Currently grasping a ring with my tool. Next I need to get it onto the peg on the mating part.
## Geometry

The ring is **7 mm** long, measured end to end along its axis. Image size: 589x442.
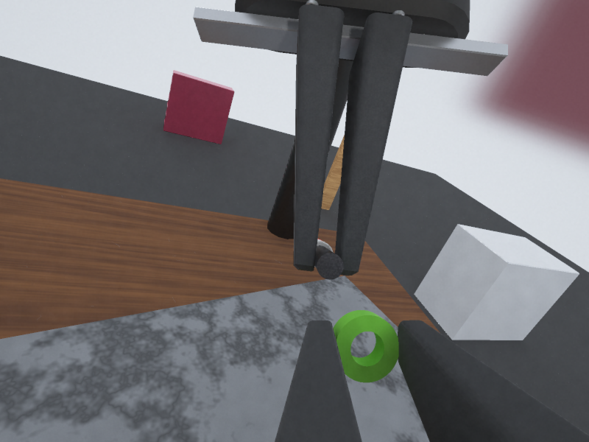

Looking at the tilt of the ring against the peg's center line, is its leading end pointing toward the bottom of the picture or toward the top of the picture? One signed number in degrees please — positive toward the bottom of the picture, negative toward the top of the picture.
0
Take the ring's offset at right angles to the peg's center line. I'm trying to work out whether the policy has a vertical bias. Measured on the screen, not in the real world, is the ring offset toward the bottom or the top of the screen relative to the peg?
Bottom
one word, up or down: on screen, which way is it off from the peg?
down
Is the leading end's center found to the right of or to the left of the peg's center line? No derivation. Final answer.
Right
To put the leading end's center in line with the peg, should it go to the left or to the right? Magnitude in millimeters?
Left, 9 mm
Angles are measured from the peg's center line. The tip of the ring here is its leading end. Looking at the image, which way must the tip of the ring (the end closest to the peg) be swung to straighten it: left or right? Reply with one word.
right
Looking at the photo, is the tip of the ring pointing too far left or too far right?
It's pointing too far left.
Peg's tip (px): (330, 266)
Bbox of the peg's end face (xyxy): [316, 252, 343, 279]
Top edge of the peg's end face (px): (330, 252)
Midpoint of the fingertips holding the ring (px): (364, 340)
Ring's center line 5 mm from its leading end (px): (365, 346)
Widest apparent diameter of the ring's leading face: 63 px
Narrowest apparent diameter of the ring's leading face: 60 px
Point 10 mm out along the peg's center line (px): (333, 270)
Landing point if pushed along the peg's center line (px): (359, 339)
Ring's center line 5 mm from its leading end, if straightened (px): (363, 346)
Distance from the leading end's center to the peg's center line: 25 mm
